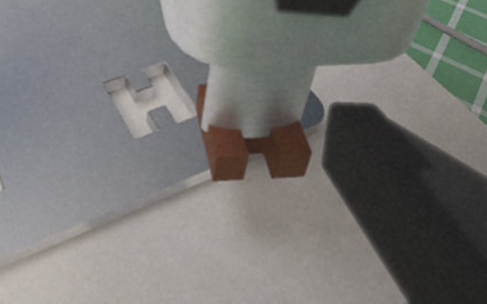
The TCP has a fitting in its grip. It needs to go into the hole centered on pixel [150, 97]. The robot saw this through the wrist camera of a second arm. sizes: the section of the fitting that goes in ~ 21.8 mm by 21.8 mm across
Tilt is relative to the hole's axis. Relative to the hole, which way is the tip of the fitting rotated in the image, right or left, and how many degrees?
Right, 2 degrees
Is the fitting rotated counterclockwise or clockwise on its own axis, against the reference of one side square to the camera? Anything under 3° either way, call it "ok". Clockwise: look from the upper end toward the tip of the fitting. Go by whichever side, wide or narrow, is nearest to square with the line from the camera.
Counterclockwise
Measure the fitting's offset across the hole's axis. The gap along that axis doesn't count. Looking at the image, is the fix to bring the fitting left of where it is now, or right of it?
The fix is to bring it left.
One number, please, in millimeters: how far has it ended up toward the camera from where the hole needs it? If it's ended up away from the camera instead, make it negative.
+24 mm
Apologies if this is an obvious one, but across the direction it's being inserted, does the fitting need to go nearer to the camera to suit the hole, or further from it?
further
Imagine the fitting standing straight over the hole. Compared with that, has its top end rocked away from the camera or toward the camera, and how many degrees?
Away from the camera, 2 degrees.
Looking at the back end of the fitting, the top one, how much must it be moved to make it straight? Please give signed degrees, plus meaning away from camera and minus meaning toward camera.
-2°
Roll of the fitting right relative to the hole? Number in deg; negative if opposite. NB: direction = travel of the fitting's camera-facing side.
-21
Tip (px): (246, 142)
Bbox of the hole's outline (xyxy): [106, 62, 196, 138]
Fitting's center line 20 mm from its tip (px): (258, 88)
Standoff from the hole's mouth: 21 mm
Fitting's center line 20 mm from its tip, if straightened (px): (261, 92)
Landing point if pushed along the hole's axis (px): (232, 188)
